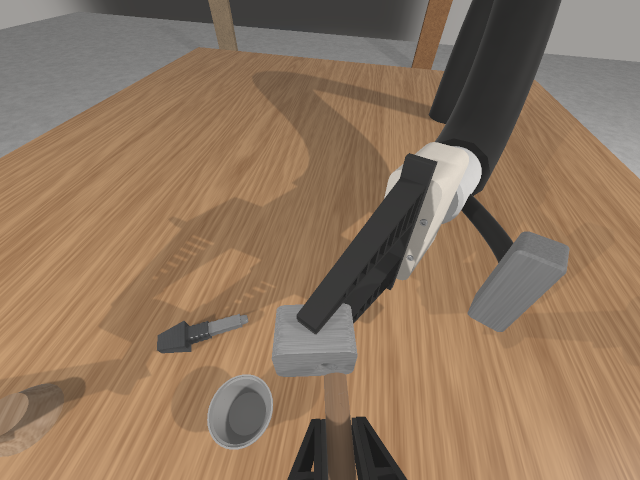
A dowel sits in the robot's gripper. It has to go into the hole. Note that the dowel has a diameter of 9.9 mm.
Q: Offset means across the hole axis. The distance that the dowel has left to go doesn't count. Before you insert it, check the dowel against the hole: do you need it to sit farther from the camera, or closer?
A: Farther

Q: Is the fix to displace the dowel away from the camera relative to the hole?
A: Yes

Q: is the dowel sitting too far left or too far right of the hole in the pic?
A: too far right

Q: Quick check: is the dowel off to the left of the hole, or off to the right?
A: It's off to the right.
